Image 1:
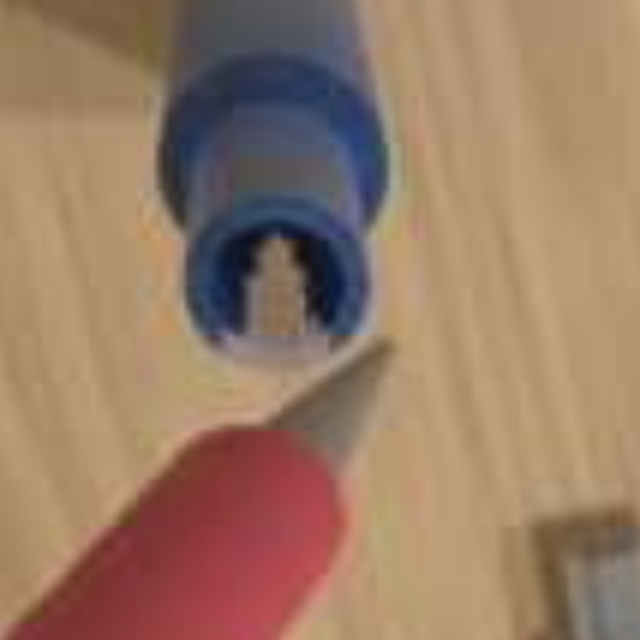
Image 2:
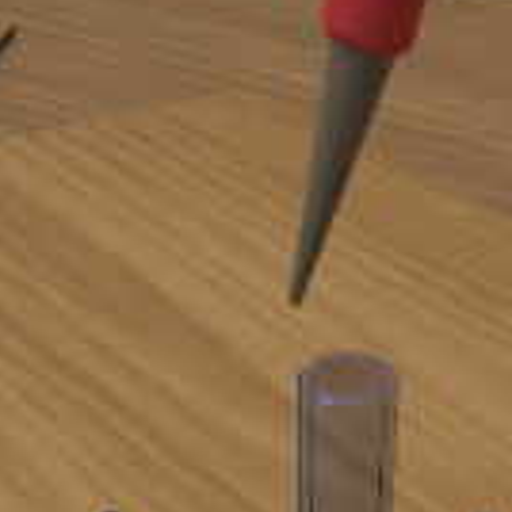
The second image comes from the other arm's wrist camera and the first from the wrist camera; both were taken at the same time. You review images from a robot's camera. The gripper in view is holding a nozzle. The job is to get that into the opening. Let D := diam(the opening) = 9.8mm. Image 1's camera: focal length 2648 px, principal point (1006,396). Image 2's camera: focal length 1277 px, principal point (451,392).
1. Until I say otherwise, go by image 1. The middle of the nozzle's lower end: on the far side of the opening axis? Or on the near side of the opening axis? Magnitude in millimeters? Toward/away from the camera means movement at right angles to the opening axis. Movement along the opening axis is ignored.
2 mm to the far side
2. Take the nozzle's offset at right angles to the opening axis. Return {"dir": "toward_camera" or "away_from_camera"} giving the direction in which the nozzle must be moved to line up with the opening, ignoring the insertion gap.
{"dir": "toward_camera"}
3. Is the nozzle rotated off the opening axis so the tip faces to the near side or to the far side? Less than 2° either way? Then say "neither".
neither
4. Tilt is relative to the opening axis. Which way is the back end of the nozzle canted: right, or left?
It's canted left.
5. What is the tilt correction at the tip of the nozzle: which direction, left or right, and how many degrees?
Left, 15°
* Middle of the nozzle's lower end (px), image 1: (385,349)
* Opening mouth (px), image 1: (277,286)
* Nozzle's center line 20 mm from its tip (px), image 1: (314,437)
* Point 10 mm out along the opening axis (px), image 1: (278,324)
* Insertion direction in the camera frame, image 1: [-0.26, -0.31, 0.92]
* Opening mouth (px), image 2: (348,376)
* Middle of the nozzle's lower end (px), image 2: (293,304)
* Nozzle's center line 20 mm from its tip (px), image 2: (334,153)
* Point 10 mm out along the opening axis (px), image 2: (350,309)
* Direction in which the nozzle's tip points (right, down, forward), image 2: [-0.29, 0.87, 0.40]
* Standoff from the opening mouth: 12 mm
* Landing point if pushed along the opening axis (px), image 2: (294,383)
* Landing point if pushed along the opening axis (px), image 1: (378,303)
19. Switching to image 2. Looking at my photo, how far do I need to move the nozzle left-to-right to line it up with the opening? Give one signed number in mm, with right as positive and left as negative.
+7 mm
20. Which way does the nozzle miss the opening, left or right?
left
